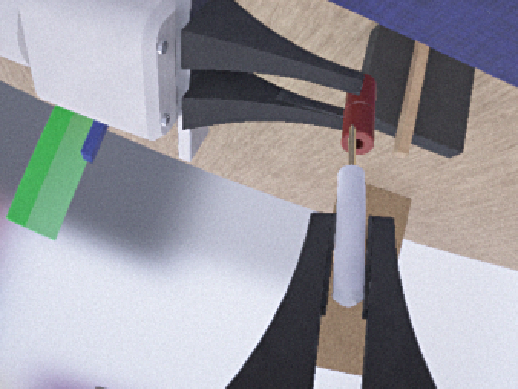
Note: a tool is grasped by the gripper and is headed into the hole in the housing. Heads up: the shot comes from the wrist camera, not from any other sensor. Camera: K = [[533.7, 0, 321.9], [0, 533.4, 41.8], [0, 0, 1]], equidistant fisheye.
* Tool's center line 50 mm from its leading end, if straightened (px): (340, 250)

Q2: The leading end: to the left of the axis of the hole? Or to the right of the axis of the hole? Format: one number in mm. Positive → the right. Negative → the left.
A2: -2.2
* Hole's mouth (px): (357, 144)
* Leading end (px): (352, 124)
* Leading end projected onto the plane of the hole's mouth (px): (352, 123)
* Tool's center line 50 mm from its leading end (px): (349, 250)
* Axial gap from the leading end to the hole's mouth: 0.2 mm

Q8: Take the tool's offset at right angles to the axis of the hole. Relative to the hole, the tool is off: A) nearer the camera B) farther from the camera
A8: A

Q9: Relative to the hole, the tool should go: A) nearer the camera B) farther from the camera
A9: B

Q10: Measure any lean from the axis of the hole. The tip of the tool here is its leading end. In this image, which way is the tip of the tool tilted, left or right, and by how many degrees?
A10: Left, 3 degrees

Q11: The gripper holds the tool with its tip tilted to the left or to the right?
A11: The tip is tilted to the left.
